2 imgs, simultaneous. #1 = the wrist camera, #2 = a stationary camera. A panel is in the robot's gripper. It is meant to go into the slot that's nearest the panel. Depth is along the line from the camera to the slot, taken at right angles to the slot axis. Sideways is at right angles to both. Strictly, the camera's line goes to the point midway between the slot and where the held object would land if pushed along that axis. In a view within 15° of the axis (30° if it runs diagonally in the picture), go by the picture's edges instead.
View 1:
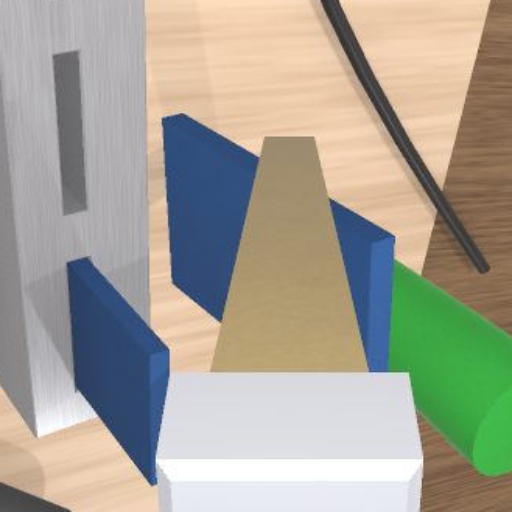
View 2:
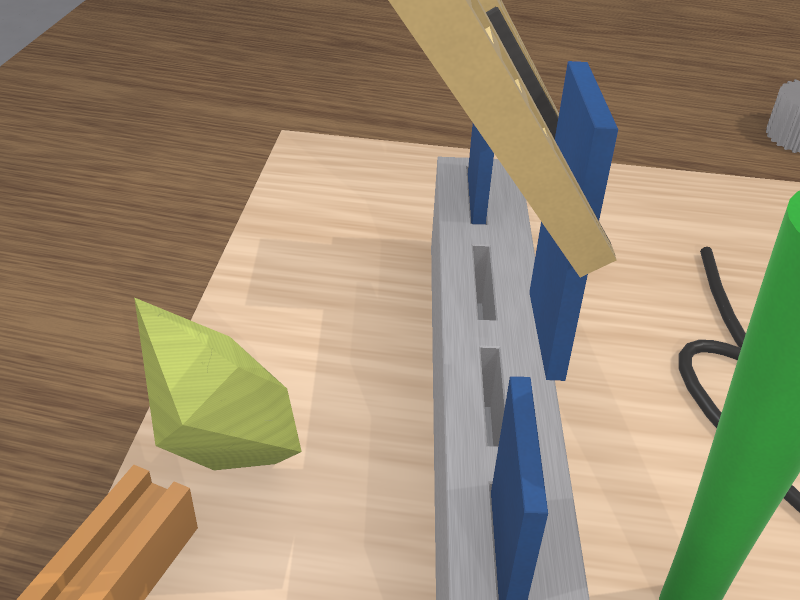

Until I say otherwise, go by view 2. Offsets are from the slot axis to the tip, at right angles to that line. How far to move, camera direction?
2.2 mm away from the camera.

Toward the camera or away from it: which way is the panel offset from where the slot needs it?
Toward

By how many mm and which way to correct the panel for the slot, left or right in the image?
10.2 mm left

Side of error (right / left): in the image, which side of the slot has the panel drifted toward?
Right

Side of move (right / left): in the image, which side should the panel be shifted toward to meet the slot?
Left

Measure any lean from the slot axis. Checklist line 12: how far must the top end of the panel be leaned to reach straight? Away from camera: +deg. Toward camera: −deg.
-6°

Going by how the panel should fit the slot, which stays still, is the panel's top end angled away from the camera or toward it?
The top end is angled 6 degrees away from the camera.

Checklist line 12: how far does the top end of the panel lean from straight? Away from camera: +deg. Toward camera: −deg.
6°
